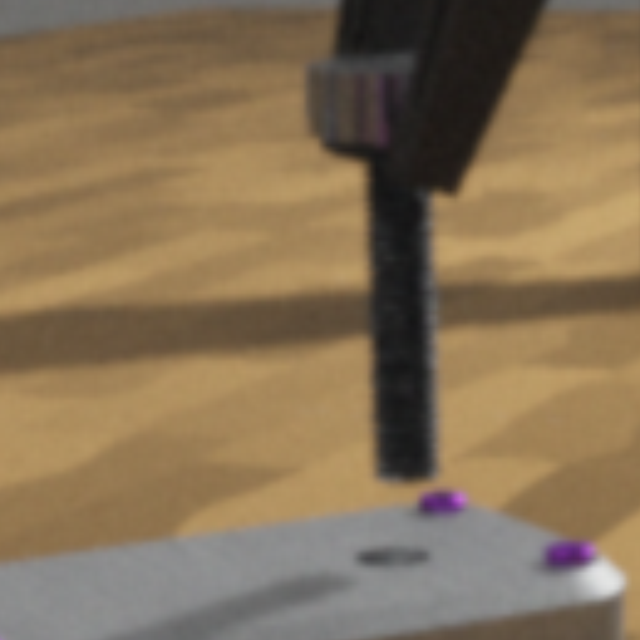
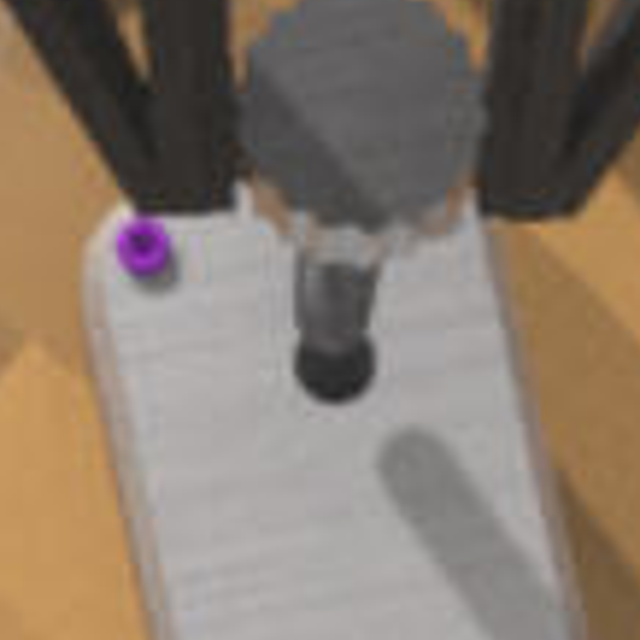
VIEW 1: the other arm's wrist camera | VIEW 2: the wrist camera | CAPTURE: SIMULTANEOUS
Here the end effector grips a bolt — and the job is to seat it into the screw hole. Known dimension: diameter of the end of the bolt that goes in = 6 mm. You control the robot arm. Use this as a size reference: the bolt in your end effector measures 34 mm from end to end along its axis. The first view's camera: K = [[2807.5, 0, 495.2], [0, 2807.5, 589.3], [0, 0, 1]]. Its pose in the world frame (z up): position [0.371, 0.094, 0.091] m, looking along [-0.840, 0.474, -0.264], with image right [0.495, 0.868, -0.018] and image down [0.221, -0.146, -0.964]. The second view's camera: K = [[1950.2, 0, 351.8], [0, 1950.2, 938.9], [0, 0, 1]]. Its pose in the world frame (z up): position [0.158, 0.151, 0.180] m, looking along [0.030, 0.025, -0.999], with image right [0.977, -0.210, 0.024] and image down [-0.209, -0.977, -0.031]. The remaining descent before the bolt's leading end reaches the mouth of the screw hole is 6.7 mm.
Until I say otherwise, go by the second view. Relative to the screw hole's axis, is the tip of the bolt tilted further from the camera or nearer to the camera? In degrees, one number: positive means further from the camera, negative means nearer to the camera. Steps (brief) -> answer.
If it were straight, the bolt would be seen about 20° from end-on
It's seen about 19° from end-on
Its back end leans 20 - 19 = 1° nearer to the camera, so its tip points further from the camera
=> 1
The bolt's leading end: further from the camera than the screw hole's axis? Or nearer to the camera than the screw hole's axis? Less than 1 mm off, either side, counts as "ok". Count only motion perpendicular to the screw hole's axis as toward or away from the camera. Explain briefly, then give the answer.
The second view: tip at (331, 312), screw hole at (335, 362)
The first view: tip at (406, 476), screw hole at (392, 557)
Let g be the gap along the axis, d the offset away from the second view's camera, and s the offset to the right in the second view
s ≈ -0.4 mm
In the second view it looks 3.5 mm out along the axis: 0.31 g + 0.95 d = 3.5
In the first view it looks 6.7 mm out along the axis: 0.97 g + 0.06 d - 0.25 s = 6.7
Solving: g = 6.7 mm, d = 1.5 mm
=> Further
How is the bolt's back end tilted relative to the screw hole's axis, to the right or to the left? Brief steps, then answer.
Tip at (331, 312)
30 mm back along its center line: (357, 135)
If it were straight, that would be at (338, 129)
The difference has a component of 18.6 px to the right
At about 17.32 px/mm, that's 18.6 / 17.32 = 1.1 mm
Its back end leans asin(1.1 / 30) = 2° that way, so its tip points to the left
=> Right
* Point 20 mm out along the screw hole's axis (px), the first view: (385, 319)
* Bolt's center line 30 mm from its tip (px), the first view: (396, 112)
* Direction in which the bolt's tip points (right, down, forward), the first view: [0.02, 0.95, 0.30]
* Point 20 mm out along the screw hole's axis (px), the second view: (339, 264)
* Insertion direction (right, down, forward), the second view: [-0.02, 0.03, 1.00]
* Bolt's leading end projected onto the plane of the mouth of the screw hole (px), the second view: (330, 343)
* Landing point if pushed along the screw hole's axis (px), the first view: (408, 554)
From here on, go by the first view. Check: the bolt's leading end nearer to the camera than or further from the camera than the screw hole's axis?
Further
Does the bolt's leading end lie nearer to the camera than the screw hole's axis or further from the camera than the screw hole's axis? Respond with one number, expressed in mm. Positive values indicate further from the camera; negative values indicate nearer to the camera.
0.7
